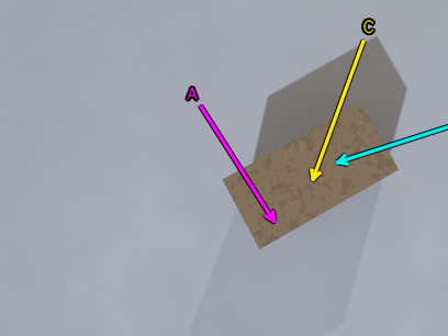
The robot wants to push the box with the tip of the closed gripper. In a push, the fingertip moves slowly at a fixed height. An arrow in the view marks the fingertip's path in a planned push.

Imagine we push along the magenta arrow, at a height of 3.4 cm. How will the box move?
It slides, and turns counterclockwise by about 50° (seen from above).
